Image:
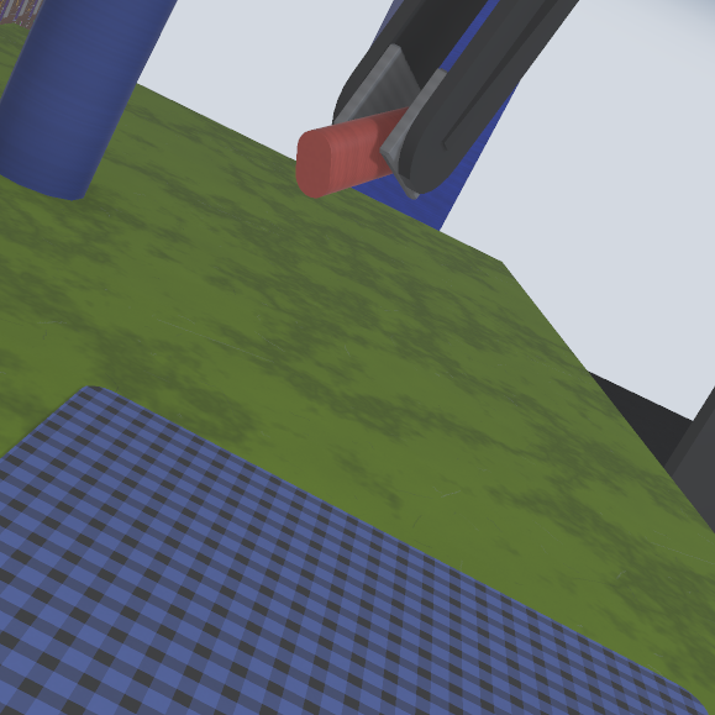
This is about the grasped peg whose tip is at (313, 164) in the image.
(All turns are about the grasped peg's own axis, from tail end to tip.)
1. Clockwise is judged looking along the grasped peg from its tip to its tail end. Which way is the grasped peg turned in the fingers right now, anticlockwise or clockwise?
Anticlockwise
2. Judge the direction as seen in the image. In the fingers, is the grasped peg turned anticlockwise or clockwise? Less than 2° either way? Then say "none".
Anticlockwise
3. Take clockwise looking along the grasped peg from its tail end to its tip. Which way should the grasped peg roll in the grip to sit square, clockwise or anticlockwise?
Anticlockwise
